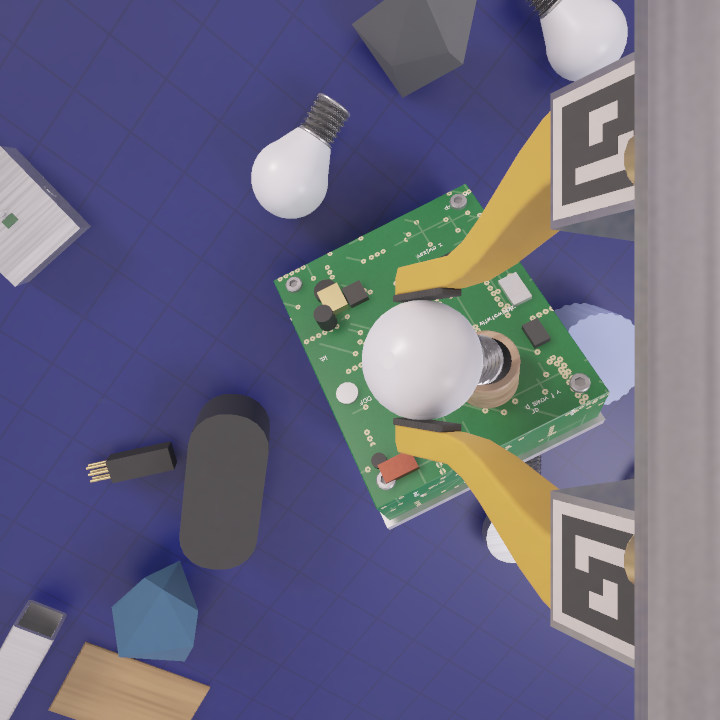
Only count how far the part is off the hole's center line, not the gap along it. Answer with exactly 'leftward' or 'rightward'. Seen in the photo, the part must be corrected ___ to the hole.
rightward

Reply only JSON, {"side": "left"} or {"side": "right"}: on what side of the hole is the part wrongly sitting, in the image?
{"side": "left"}

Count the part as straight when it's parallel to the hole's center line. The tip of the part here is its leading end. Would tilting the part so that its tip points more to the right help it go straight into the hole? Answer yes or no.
no

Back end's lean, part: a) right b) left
b

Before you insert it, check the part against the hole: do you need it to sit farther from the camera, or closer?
Farther

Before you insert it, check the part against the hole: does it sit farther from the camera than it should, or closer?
Closer

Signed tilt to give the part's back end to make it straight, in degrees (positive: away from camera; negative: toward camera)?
+20.6°

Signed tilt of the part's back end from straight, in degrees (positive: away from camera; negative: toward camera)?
-20.6°
